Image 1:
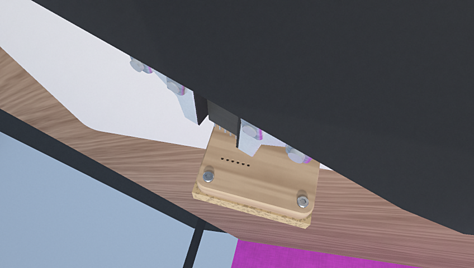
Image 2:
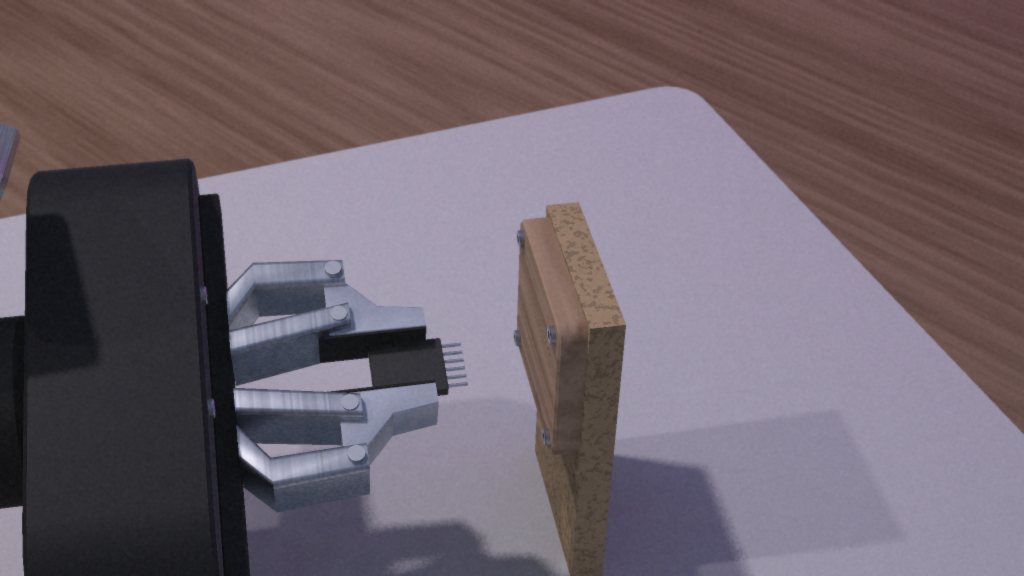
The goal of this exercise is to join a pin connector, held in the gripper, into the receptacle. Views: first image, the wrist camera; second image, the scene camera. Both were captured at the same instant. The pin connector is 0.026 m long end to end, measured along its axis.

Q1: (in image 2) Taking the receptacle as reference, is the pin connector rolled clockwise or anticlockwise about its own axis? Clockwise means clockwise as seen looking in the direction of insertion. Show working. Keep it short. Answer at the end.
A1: Across its tip, its midline runs from (460, 343) to (467, 384)
Matched to the receptacle, that would run from (460, 348) to (468, 380)
So it's rolled about 18° clockwise
Answer: Clockwise
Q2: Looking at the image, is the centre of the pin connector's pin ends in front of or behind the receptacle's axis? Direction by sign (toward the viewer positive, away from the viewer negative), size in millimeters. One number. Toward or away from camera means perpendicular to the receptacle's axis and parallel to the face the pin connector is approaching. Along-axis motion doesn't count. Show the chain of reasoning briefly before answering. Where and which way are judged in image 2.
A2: Image 2: tip at (464, 363), receptacle at (545, 340)
Image 1: tip at (228, 133), receptacle at (235, 161)
Let g be the gap along the axis, d the offset away from image 2's camera, and s the offset downward in image 2
s ≈ 3.9 mm
In image 2 it looks 23.0 mm out along the axis: 0.98 g + 0.18 d = 23.0
In image 1 it looks -4.0 mm across the axis (right is positive): 0.85 d - 0.53 s = -4.0
Solving: g = 23.9 mm, d = -2.3 mm
Answer: 2.3
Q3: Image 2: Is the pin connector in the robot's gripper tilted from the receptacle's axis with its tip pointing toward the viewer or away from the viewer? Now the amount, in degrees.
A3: 0 degrees
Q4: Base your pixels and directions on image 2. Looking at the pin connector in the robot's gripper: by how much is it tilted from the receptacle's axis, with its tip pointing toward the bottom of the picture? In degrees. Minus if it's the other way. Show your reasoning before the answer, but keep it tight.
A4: Tip at (464, 363)
20 mm back along its center line: (392, 371)
If it were straight, that would be at (392, 371)
The difference has a component of 0.0 px toward the top of the picture
At about 3.65 px/mm, that's 0.0 / 3.65 = 0.0 mm
Its tail end leans asin(0.0 / 20) = 0° that way
Answer: 0
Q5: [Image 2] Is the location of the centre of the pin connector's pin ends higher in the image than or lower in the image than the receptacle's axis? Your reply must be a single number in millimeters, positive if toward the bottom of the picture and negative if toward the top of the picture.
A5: 3.9
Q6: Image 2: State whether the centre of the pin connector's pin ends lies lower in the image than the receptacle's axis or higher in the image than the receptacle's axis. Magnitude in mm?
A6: 3.9 mm lower
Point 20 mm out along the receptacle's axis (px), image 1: (237, 143)
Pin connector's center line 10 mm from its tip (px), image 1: (228, 121)
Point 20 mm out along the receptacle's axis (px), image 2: (475, 348)
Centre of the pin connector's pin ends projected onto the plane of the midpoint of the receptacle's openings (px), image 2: (548, 354)
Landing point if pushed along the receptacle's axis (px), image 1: (227, 156)
